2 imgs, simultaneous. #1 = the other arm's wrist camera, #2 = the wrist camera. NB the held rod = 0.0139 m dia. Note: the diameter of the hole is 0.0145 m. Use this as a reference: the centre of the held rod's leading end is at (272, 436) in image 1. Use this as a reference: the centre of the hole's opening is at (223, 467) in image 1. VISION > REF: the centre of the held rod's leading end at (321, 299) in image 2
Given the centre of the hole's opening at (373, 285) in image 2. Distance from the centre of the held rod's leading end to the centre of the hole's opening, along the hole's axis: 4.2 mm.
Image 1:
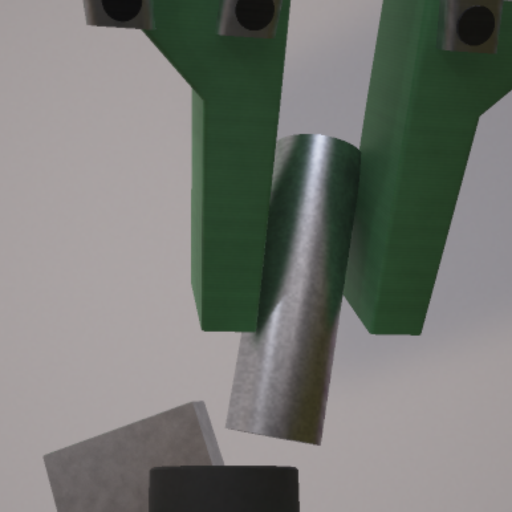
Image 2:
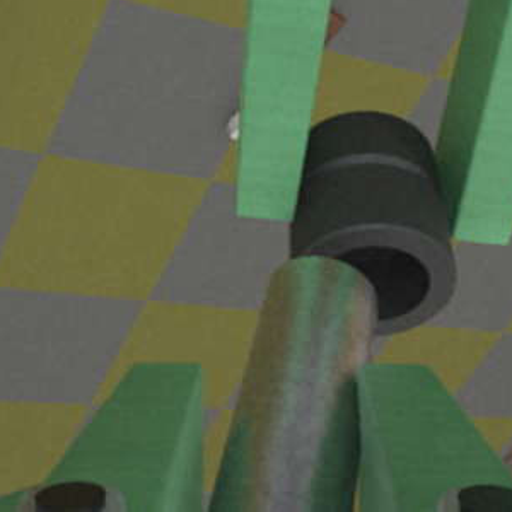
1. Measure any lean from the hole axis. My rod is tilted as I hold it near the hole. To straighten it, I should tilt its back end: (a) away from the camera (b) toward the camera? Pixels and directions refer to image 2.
a
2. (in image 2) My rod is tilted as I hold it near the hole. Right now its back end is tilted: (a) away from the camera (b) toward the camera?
b
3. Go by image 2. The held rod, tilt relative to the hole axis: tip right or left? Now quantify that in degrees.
Right, 9°
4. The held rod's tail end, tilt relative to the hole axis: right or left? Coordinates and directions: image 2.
Left
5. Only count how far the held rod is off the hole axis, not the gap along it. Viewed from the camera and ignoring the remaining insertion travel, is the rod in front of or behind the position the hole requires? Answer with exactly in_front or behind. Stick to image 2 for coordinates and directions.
in_front
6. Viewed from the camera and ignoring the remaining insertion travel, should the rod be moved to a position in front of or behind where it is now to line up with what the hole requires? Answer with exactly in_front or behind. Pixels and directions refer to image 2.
behind
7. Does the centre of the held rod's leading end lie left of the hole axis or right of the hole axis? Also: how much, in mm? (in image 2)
Left, 7 mm
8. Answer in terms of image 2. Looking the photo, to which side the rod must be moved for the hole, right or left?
Right
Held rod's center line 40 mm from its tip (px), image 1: (314, 177)
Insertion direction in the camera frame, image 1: [0.00, 0.96, -0.28]
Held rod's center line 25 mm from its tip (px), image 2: (287, 477)
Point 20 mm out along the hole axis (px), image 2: (387, 426)
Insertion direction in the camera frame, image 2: [0.02, -0.58, 0.81]
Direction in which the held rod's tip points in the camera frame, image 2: [0.20, -0.49, 0.85]
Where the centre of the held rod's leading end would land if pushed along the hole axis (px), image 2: (320, 272)
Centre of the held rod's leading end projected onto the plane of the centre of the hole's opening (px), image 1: (273, 467)
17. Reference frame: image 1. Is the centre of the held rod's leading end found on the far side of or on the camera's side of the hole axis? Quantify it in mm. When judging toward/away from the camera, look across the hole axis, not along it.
Camera's side, 1 mm
